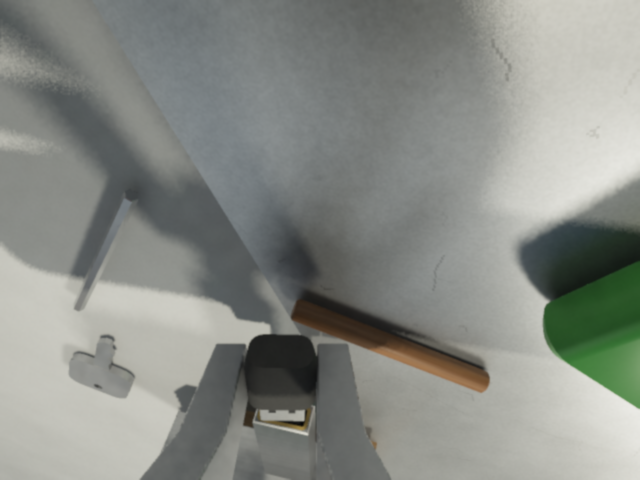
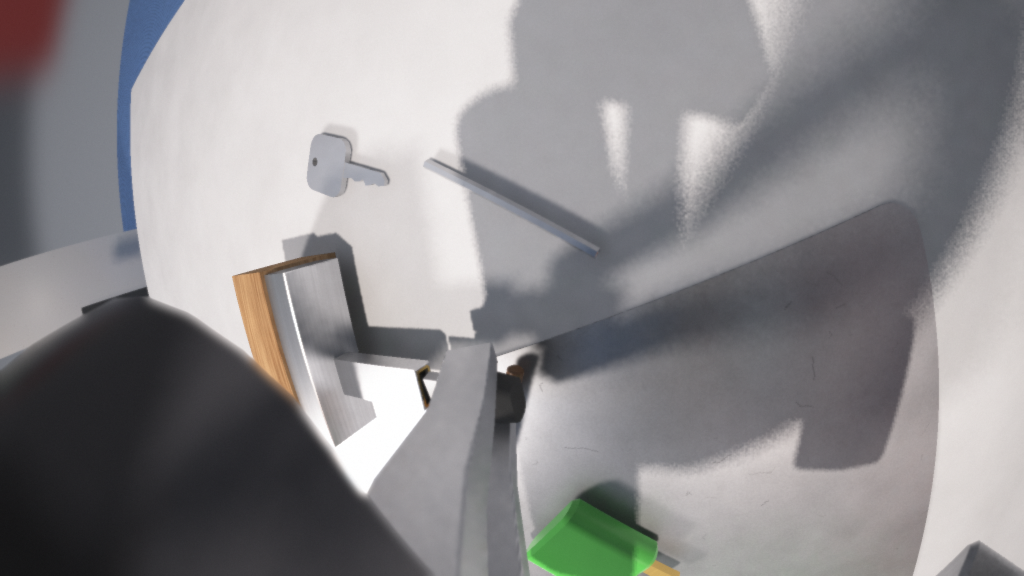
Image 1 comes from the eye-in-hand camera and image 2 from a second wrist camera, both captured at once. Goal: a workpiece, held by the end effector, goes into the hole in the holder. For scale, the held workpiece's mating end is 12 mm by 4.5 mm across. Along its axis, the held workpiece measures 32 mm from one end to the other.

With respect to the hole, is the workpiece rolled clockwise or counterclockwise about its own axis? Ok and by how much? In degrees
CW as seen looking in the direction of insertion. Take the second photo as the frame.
13° counterclockwise
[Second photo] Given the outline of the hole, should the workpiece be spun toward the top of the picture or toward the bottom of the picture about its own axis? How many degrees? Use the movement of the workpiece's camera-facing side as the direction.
13° up
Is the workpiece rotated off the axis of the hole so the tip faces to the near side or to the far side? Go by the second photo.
Near side
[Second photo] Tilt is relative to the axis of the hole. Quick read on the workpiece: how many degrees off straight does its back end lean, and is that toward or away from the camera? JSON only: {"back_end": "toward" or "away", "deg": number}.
{"back_end": "away", "deg": 3}
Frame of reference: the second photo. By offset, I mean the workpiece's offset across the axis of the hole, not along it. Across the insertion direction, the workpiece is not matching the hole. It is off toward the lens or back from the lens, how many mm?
Toward the lens, 1 mm.
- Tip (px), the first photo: (282,413)
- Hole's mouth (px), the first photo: (284,413)
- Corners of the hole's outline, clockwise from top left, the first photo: (265,400), (307,410), (303,427), (260,417)
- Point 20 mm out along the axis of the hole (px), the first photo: (279,380)
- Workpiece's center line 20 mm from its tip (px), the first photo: (281,377)
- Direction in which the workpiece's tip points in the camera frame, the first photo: [-0.04, 0.70, 0.72]
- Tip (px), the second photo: (431,388)
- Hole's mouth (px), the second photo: (426,386)
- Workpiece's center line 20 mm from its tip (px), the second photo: (482,395)
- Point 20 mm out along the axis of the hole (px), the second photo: (475,392)
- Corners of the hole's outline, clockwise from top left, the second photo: (418,373), (427,367), (434,398), (426,405)
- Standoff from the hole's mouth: 3 mm
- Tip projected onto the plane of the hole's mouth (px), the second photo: (425,387)
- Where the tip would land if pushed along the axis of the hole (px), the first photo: (283,416)
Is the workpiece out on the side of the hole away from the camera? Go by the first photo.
No
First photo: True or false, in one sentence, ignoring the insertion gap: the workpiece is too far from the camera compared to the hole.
False, it is not too far from the camera.
